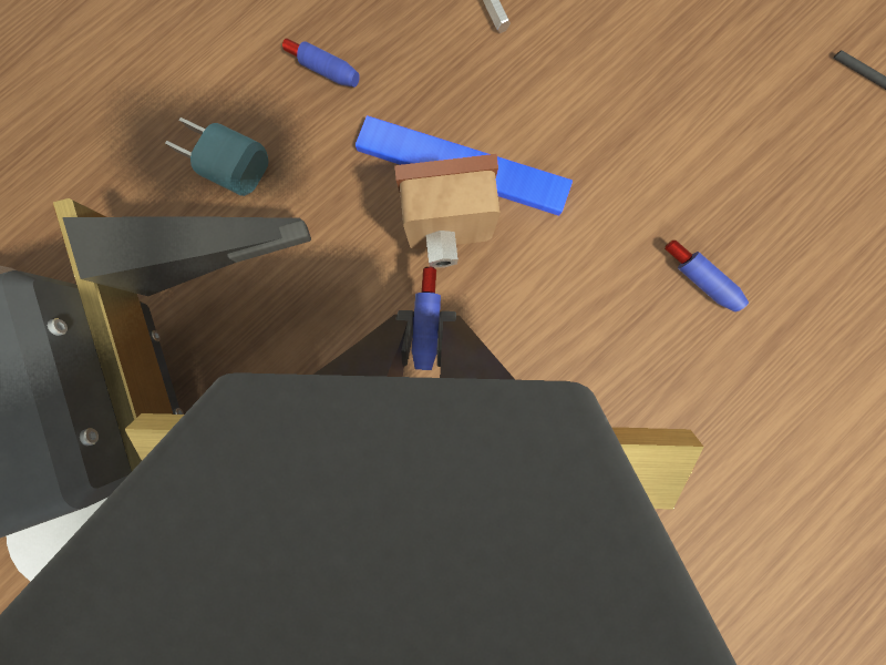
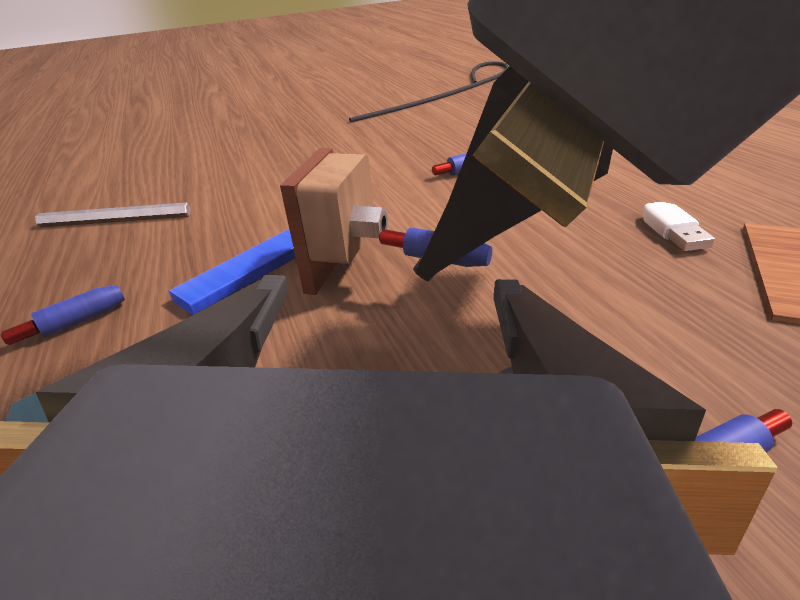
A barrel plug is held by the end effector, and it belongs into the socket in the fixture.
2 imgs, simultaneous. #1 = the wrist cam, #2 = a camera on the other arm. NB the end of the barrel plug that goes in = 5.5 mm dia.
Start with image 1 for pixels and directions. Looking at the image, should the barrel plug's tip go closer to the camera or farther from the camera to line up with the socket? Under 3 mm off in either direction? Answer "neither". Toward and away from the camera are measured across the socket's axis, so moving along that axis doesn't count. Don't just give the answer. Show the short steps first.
Image 1: tip at (429, 267), socket at (443, 263)
Image 2: tip at (381, 236), socket at (383, 223)
Let g be the gap along the axis, d the offset away from image 1's camera, and s the offset to the right in image 1
s ≈ -5.5 mm
In image 1 it looks 1.1 mm out along the axis: 0.96 g + 0.27 d + 0.01 s = 1.1
In image 2 it looks 4.7 mm across the axis (down is positive): 0.88 d - 0.48 s = 4.7
Solving: g = 0.5 mm, d = 2.3 mm
So: neither
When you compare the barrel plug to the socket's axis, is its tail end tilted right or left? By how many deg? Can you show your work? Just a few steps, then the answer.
Tip at (429, 267)
30 mm back along its center line: (424, 342)
If it were straight, that would be at (437, 342)
The difference has a component of 12.9 px left
At about 2.56 px/mm, that's 12.9 / 2.56 = 5.0 mm
Its tail end leans asin(5.0 / 30) = 10° that way, so its tip points right
So: left, 10°
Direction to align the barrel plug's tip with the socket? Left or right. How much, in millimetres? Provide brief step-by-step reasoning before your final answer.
Tip at (429, 267), socket at (443, 263)
Gap along the axis ≈ 0.5 mm
Pushed straight in, it lands at (429, 266)
Its miss has a component of 13.8 px left
Scale that way ≈ 2.53 px/mm
Offset = 13.8 / 2.53 = 5.5 mm
So: right, 5.5 mm
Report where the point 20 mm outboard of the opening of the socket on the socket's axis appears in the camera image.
(448, 313)
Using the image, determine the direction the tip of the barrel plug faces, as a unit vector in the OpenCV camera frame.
[0.06, -0.99, 0.09]
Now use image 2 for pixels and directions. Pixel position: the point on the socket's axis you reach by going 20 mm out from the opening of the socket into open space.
(437, 227)
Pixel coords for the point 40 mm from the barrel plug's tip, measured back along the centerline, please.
(488, 255)
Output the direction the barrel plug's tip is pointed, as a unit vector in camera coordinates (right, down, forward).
[-0.91, -0.21, 0.37]
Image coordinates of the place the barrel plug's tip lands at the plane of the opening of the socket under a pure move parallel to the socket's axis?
(379, 236)
